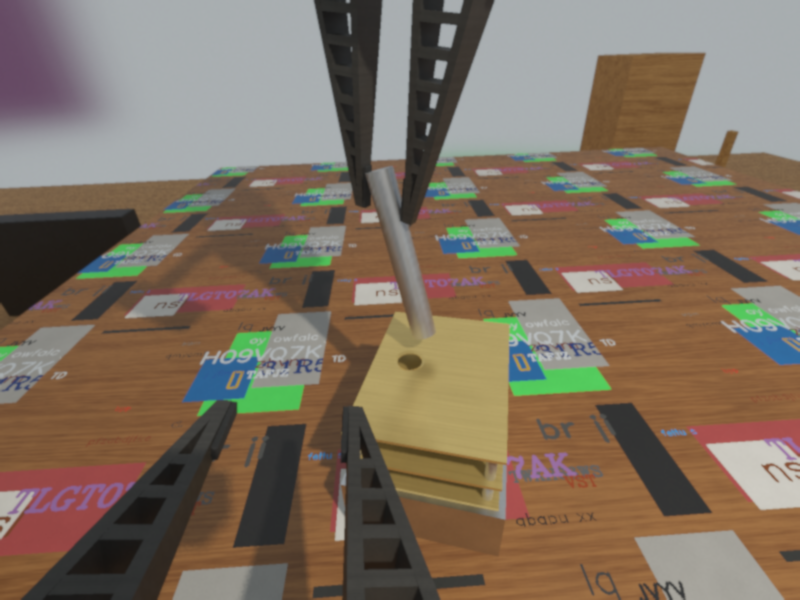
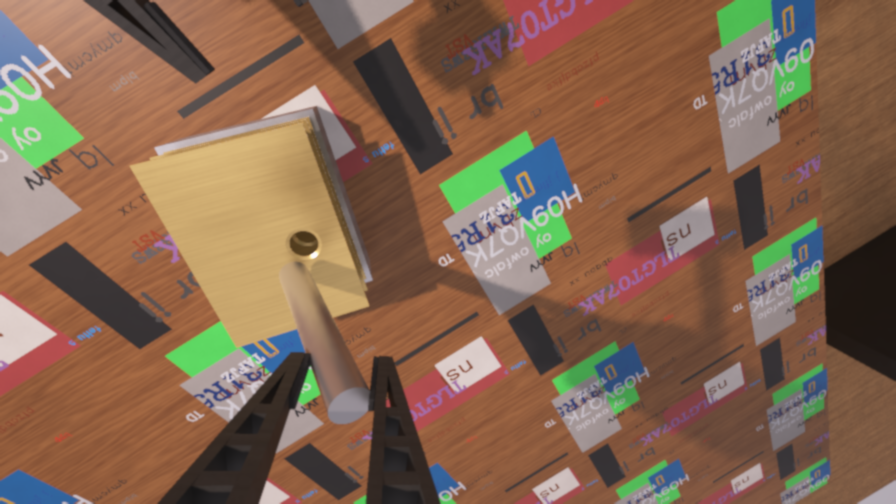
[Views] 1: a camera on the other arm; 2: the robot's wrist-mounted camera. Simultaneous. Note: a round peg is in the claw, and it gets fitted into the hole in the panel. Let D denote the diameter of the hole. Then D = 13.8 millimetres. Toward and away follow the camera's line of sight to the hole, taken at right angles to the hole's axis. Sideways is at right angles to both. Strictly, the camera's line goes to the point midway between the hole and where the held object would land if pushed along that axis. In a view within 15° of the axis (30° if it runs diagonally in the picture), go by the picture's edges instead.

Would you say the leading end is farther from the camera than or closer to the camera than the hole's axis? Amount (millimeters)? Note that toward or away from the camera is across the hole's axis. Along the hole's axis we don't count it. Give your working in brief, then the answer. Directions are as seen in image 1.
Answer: Image 1: leading end at (424, 333), hole at (409, 360)
Image 2: leading end at (294, 274), hole at (303, 244)
Let g be the gap along the axis, d the offset away from image 1's camera, and s the offset to the right in image 1
s ≈ 8.1 mm
In image 1 it looks 14.5 mm out along the axis: 0.76 g + 0.65 d - 0.02 s = 14.5
In image 2 it looks -0.9 mm across the axis (right is positive): 0.71 d - 0.71 s = -0.9
Solving: g = 13.4 mm, d = 6.8 mm
=> Farther, 6.8 mm

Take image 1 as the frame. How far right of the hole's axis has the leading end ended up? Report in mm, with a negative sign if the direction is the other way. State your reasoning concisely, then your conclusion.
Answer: Leading end at (424, 333), hole at (409, 360)
Gap along the axis ≈ 13.3 mm
Pushed straight in, it lands at (424, 352)
Its miss has a component of 14.5 px right
Scale that way ≈ 1.79 px/mm
Offset = 14.5 / 1.79 = 8.1 mm
=> 8.1

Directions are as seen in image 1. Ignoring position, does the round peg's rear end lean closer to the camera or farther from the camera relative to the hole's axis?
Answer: Farther

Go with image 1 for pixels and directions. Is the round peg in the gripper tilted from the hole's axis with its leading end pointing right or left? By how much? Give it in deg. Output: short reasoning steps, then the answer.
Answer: Leading end at (424, 333)
50 mm back along its center line: (400, 247)
If it were straight, that would be at (423, 249)
The difference has a component of 23.6 px left
At about 2.03 px/mm, that's 23.6 / 2.03 = 11.6 mm
Its rear end leans asin(11.6 / 50) = 13° that way, so its leading end points right
=> Right, 13°
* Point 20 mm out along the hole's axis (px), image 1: (408, 331)
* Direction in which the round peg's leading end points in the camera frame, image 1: [0.26, 0.90, 0.36]
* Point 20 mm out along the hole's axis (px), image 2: (299, 261)
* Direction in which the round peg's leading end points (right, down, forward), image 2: [-0.50, -0.40, 0.77]
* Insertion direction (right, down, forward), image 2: [-0.24, -0.39, 0.89]
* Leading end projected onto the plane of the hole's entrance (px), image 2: (297, 262)

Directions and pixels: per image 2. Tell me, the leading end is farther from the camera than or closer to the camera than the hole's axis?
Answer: Farther
